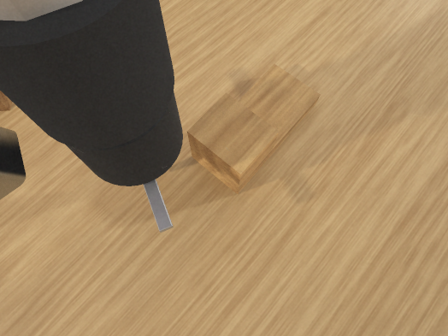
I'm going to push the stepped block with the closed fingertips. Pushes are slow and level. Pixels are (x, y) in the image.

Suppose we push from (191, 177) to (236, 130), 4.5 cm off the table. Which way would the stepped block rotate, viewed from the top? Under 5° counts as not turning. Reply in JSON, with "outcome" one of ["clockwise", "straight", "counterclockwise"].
{"outcome": "straight"}
